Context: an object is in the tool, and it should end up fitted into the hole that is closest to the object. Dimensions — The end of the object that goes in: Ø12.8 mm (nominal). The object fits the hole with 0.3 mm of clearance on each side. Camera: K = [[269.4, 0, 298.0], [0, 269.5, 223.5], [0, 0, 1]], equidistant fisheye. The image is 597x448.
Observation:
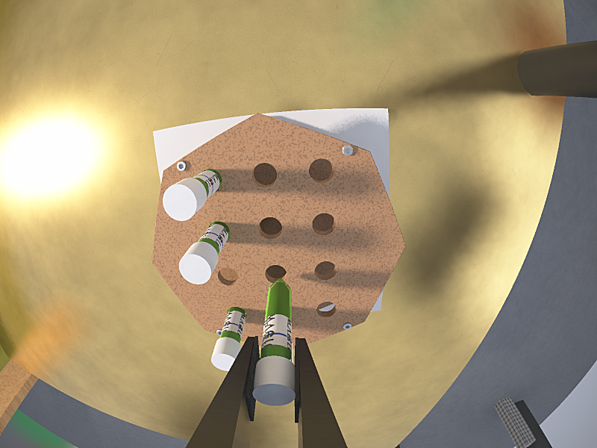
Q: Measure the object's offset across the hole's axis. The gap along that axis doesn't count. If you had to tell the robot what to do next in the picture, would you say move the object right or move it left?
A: I'd say move it left.

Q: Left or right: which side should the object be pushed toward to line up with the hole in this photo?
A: left

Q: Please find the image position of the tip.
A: (280,280)

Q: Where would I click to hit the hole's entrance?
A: (275,274)

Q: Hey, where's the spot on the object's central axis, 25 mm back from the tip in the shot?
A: (279,306)

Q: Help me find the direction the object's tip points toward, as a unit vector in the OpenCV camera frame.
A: [-0.02, -0.35, 0.94]

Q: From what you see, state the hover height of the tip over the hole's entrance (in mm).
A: 6.9

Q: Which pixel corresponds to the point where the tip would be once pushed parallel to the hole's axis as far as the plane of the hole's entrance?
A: (281,274)

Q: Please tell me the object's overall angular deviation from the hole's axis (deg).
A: 0
